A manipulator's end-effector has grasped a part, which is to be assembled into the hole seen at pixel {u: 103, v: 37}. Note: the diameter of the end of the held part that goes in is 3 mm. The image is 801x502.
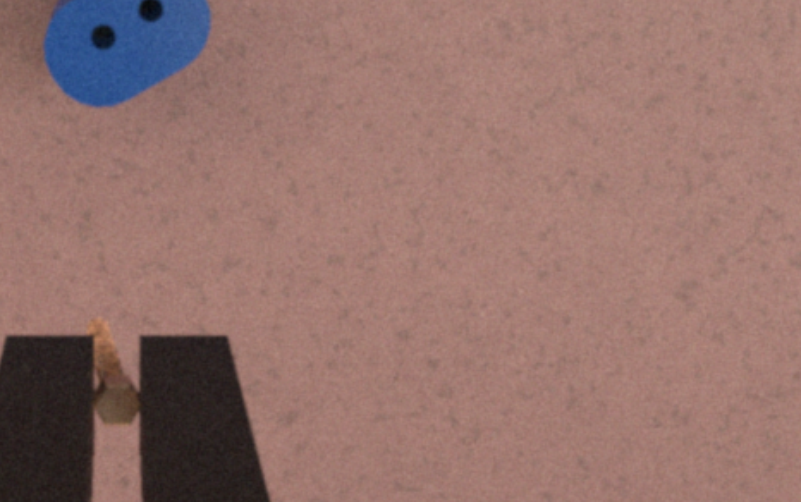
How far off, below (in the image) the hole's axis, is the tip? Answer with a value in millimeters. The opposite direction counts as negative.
33.7
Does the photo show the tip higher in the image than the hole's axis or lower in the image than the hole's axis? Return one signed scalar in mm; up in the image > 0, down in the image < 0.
-33.7
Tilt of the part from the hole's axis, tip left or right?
left
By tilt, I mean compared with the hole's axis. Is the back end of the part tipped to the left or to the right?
right
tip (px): x=97, y=328
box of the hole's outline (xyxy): [90, 24, 115, 49]
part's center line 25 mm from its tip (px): x=117, y=402
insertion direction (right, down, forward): [-0.03, -0.20, 0.98]
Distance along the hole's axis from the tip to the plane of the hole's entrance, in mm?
Unclear when looking along the axis: roughly 30 to 49 mm. A side view would settle it.
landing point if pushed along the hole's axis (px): x=95, y=259
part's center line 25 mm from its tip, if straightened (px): x=100, y=405
